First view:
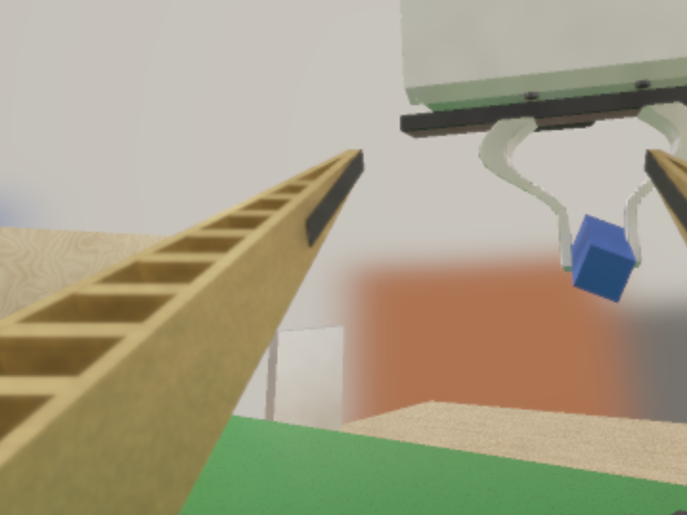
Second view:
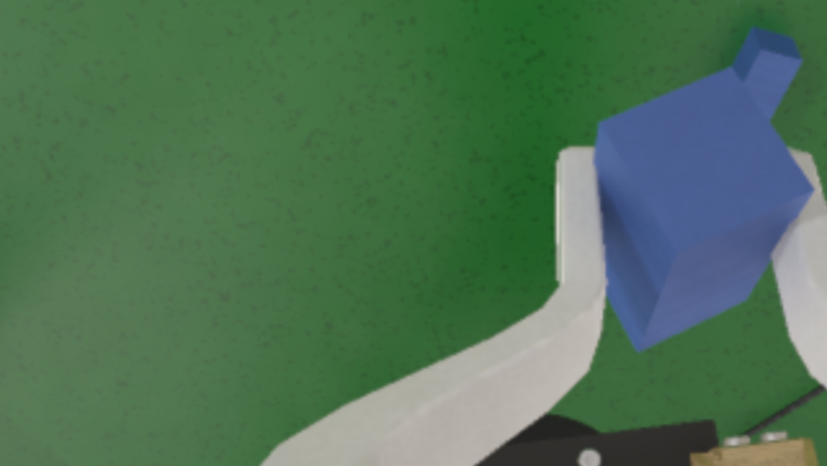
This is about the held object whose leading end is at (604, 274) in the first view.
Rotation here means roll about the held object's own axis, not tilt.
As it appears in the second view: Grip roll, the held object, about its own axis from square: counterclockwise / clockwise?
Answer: counterclockwise

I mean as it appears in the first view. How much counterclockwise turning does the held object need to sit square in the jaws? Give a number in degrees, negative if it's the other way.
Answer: 26

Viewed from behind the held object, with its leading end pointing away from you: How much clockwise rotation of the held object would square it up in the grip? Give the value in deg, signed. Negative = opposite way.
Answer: 26

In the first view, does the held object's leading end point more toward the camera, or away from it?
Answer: toward
